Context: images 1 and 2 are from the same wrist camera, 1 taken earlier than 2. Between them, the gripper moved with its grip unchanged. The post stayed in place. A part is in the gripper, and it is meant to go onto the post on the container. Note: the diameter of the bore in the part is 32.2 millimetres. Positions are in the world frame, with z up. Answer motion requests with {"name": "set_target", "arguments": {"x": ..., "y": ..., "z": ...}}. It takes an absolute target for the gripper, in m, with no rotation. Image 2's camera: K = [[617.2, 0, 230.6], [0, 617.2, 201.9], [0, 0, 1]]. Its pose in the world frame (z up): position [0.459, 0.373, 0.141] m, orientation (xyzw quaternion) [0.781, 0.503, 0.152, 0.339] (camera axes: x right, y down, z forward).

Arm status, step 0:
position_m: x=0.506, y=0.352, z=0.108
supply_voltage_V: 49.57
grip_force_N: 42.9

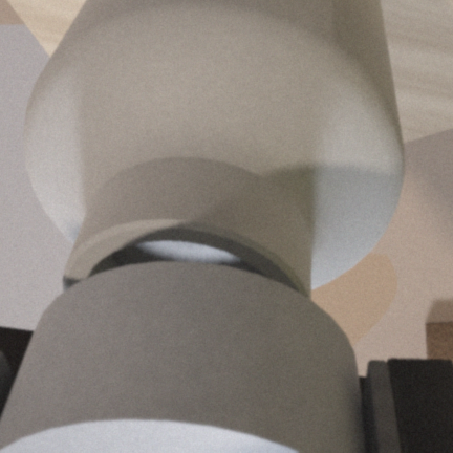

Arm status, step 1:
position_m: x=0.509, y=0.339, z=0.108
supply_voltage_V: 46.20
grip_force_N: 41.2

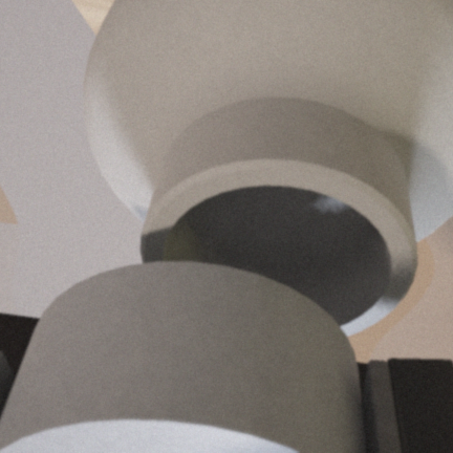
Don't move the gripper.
{"name": "set_target", "arguments": {"x": 0.509, "y": 0.339, "z": 0.108}}
